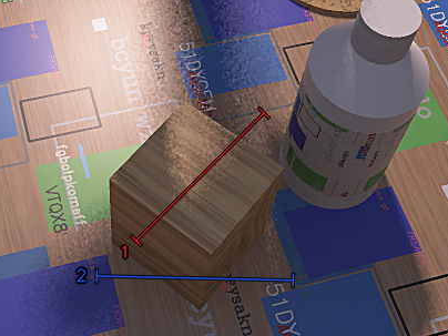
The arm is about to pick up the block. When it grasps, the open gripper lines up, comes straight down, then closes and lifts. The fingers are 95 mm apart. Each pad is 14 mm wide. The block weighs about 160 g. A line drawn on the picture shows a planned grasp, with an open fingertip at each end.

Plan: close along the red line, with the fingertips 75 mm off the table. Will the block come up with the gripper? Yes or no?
No
